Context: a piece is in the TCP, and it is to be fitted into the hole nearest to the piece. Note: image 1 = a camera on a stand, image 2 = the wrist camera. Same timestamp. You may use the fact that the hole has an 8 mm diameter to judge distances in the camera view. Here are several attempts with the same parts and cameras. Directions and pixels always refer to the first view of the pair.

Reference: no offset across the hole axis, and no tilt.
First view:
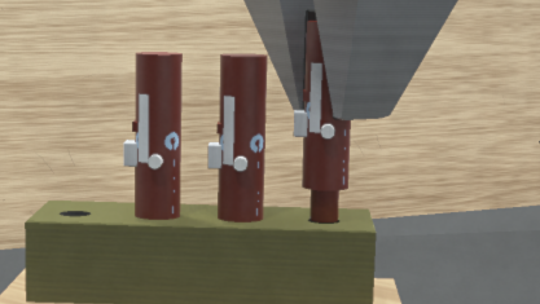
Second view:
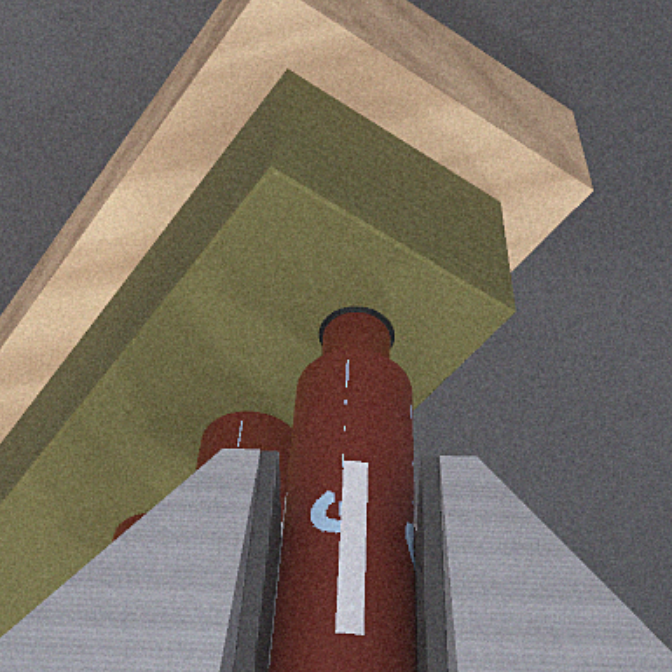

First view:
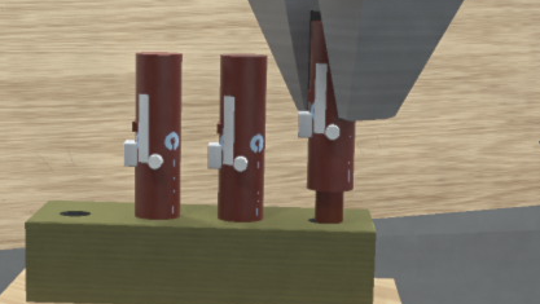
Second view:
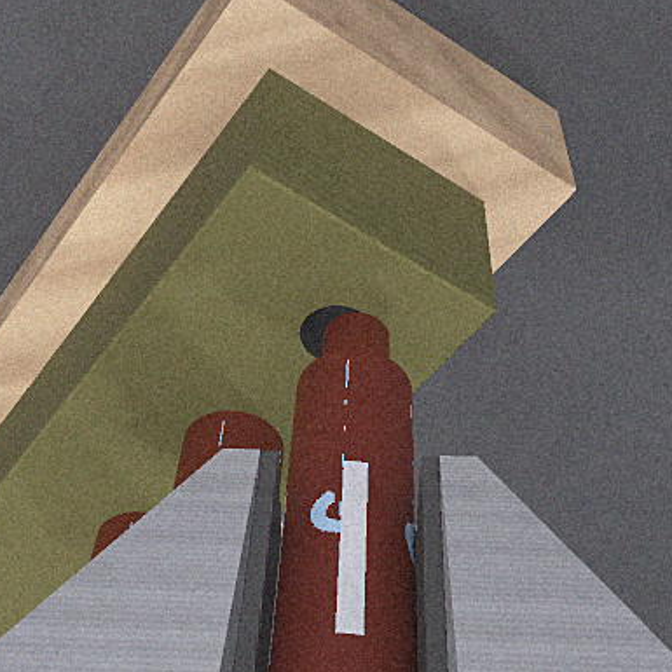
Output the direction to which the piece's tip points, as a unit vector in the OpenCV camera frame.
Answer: [-0.02, 0.98, 0.19]

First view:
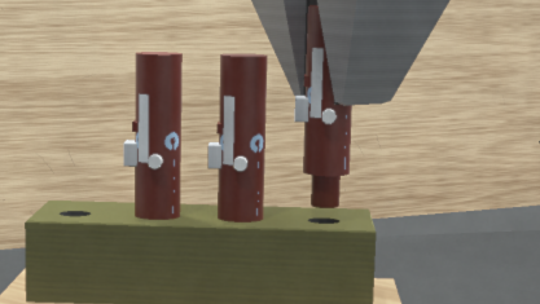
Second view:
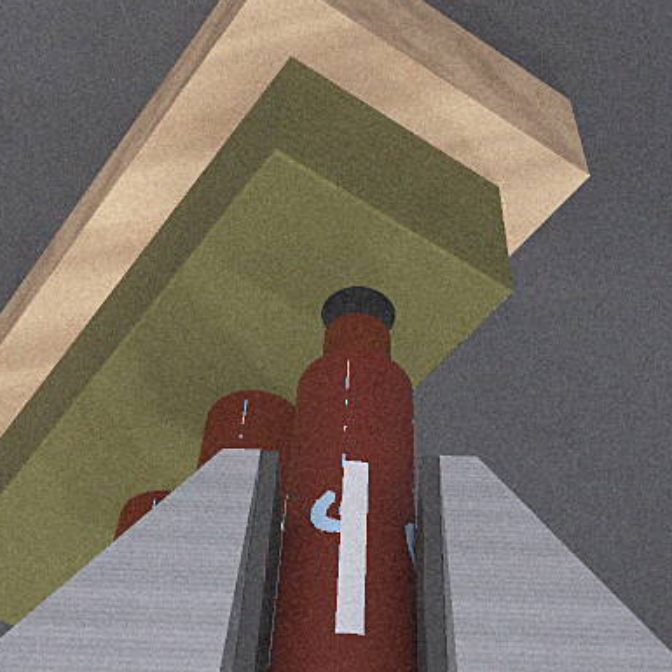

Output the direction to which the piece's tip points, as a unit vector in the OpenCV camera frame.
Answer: [-0.02, 0.98, 0.19]

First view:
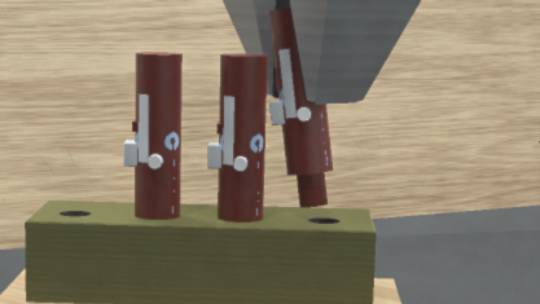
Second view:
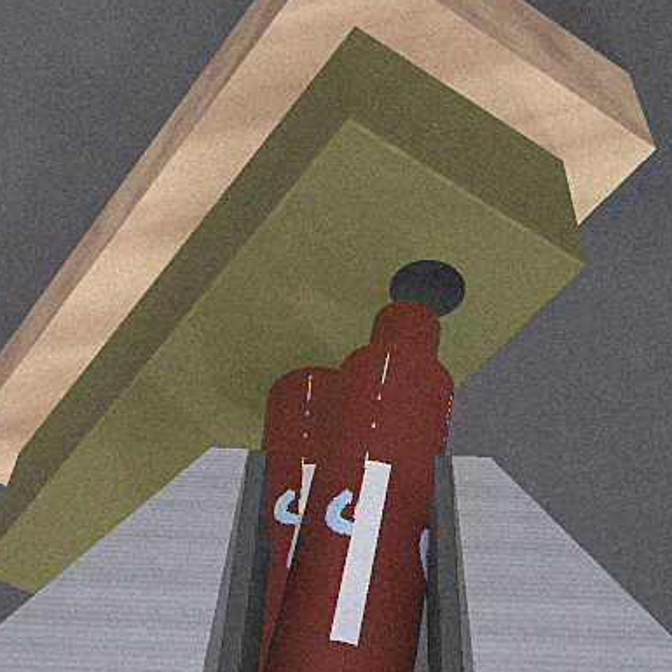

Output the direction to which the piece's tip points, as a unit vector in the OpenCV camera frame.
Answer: [0.11, 0.99, 0.10]

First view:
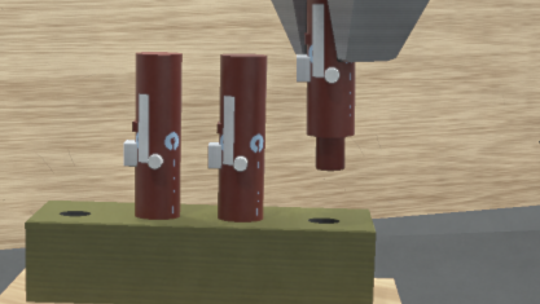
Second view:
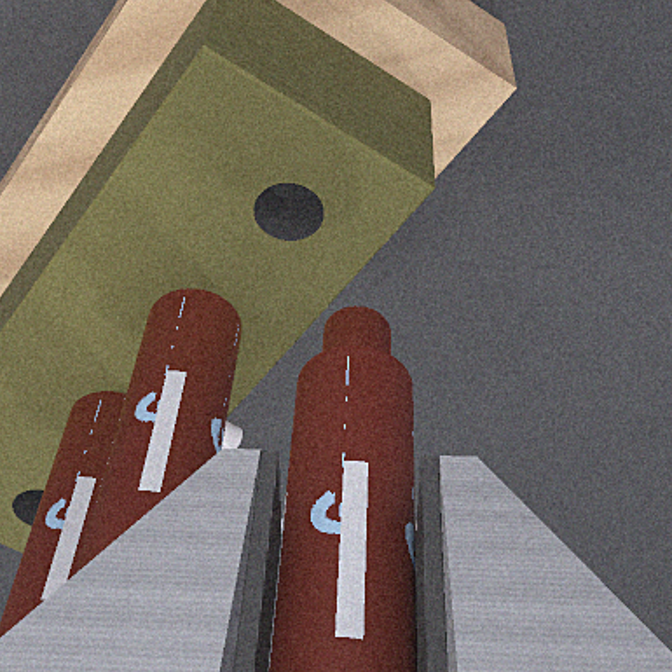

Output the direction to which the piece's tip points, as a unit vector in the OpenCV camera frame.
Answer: [0.01, 0.98, 0.21]
